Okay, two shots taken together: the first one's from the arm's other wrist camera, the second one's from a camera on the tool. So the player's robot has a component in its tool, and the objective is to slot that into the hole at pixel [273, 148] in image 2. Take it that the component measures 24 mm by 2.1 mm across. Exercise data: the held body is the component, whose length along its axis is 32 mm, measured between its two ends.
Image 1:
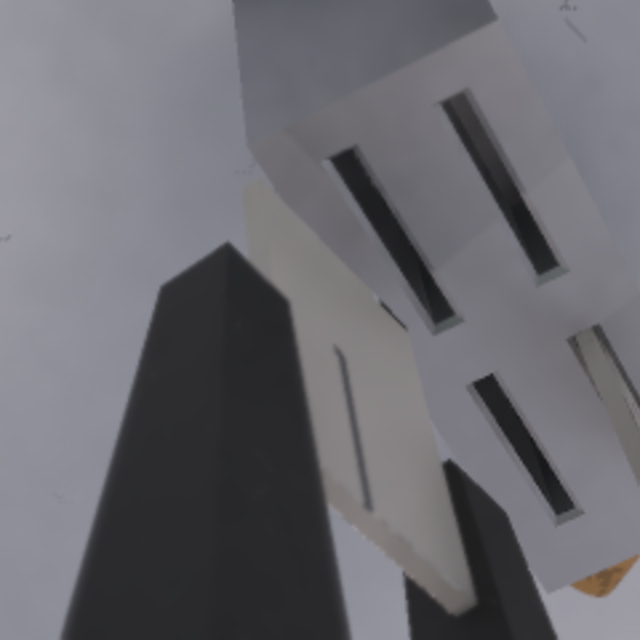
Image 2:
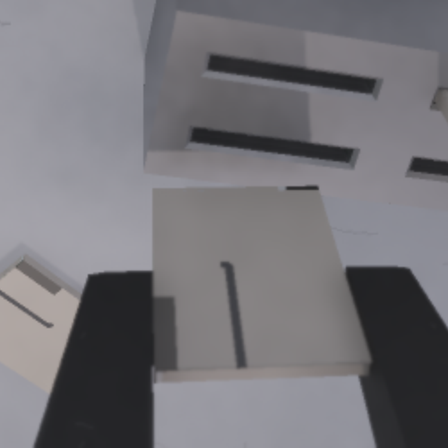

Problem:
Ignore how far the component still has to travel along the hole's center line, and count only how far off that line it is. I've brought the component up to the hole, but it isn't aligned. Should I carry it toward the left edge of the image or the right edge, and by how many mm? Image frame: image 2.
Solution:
The right edge, 6.7 mm
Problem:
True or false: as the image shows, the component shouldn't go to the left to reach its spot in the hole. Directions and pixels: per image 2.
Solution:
True
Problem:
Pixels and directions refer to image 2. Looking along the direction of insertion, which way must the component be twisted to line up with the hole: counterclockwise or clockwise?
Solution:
clockwise
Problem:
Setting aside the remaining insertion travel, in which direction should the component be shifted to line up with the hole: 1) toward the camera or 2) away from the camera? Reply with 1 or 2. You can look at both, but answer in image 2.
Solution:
1
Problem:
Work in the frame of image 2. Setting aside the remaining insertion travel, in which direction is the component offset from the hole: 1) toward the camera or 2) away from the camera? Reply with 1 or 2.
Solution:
2
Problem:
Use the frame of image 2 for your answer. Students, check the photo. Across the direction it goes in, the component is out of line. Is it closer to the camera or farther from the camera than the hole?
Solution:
Farther
